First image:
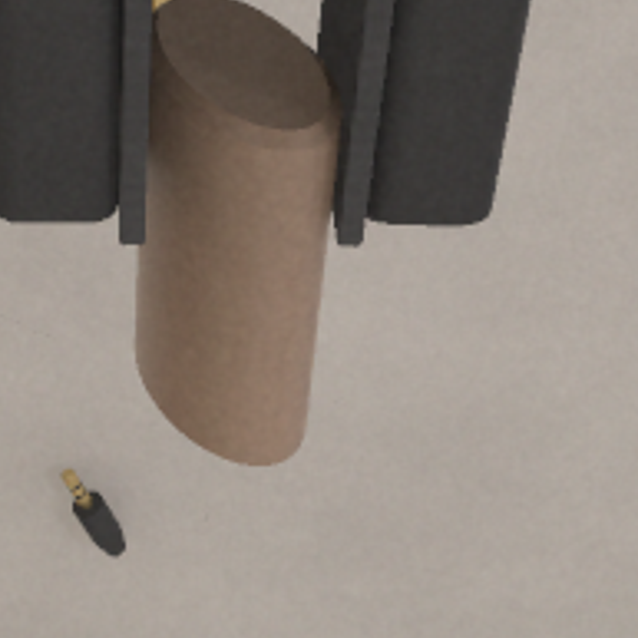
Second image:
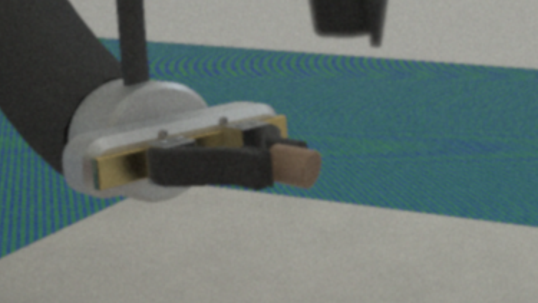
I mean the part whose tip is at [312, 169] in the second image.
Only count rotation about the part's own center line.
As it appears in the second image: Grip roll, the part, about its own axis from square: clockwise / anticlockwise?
Clockwise
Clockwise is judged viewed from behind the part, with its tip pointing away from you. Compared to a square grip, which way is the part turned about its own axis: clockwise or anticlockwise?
Anticlockwise
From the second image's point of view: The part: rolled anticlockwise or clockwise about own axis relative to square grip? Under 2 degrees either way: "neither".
Clockwise
